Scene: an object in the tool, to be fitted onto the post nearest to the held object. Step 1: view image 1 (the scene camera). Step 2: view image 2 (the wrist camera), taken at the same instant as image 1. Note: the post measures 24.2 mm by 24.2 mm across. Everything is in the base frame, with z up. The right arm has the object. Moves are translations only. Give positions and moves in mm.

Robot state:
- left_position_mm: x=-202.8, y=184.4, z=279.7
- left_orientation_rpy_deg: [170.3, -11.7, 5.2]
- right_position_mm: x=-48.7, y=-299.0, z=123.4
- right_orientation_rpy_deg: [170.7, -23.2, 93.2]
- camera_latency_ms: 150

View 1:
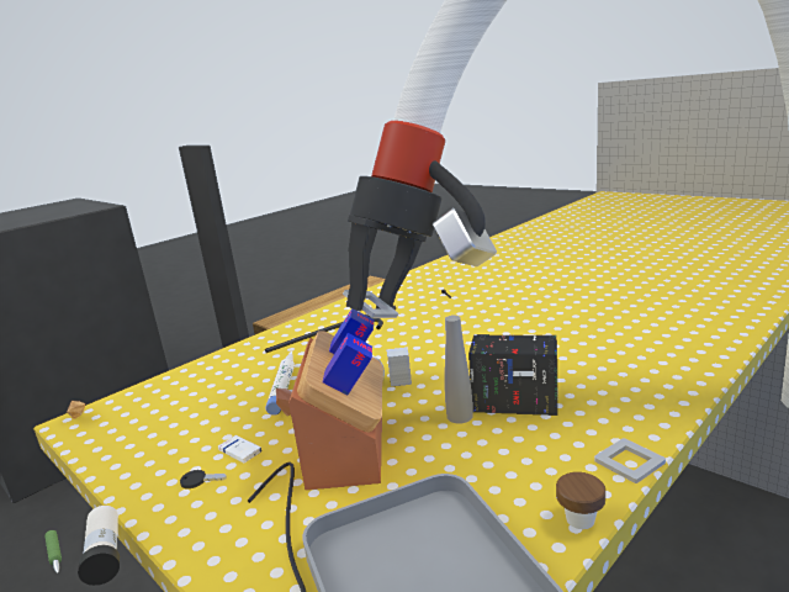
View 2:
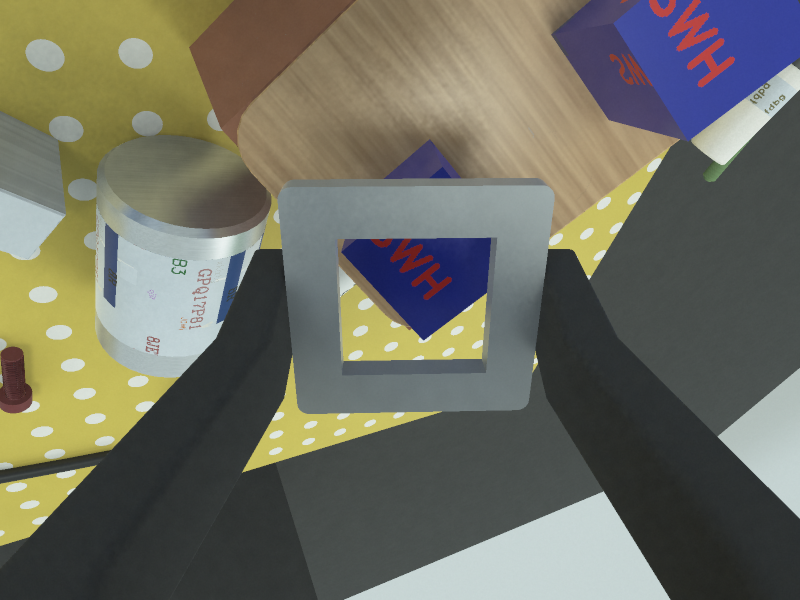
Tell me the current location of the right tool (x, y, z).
x=-48.7, y=-299.0, z=123.4
